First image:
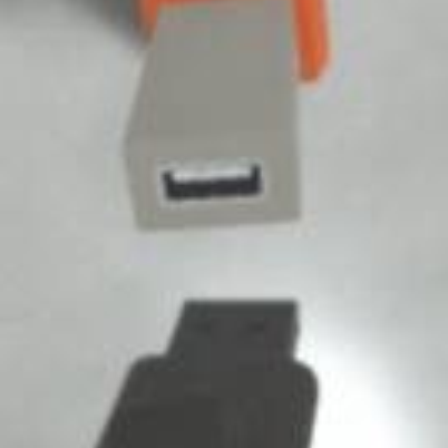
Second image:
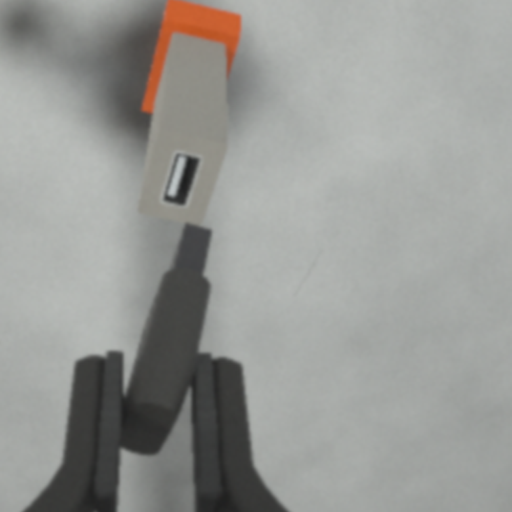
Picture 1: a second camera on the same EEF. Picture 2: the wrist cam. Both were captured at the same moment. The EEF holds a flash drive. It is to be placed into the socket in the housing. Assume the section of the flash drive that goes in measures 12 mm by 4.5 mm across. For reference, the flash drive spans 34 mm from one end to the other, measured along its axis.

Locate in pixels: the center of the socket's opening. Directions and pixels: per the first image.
(211, 183)
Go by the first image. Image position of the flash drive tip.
(242, 315)
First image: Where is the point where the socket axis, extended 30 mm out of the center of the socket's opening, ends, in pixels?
(192, 340)
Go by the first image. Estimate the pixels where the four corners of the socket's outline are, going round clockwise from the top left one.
(160, 170), (259, 163), (263, 195), (165, 202)
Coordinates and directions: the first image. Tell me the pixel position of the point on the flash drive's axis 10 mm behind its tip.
(227, 371)
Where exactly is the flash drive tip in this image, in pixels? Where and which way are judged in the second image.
(190, 249)
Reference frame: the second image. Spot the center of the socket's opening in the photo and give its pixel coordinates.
(181, 180)
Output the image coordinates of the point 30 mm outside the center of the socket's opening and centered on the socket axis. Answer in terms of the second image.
(171, 291)
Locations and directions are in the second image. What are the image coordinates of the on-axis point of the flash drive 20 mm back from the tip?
(166, 348)
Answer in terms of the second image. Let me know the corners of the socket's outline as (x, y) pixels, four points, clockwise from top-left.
(176, 152), (200, 157), (185, 206), (162, 201)
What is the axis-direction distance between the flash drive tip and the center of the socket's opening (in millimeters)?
24.4
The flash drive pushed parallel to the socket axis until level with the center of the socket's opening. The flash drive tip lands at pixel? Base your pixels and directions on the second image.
(195, 163)
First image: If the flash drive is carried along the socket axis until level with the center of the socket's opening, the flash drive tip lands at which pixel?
(251, 191)
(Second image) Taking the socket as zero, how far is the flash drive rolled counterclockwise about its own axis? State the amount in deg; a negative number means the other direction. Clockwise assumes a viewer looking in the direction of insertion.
0
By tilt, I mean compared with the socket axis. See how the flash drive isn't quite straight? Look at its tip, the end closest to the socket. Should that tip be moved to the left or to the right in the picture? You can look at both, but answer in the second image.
Left
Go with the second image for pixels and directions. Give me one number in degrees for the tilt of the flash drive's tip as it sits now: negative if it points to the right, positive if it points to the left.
-7°
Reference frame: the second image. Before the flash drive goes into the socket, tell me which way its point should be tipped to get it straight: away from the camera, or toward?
Away
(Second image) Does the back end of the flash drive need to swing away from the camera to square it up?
No
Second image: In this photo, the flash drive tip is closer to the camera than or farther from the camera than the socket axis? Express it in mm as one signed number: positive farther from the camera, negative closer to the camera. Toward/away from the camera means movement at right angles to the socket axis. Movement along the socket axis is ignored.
-4.2
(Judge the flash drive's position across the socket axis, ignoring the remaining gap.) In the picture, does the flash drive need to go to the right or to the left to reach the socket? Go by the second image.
It needs to go to the left.
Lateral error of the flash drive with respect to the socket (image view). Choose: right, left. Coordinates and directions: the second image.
Right
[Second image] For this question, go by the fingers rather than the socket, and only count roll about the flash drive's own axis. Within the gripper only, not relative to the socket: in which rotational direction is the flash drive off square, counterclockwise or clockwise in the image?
Clockwise
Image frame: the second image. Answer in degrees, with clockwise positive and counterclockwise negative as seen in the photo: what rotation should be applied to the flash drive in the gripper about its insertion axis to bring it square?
-11°
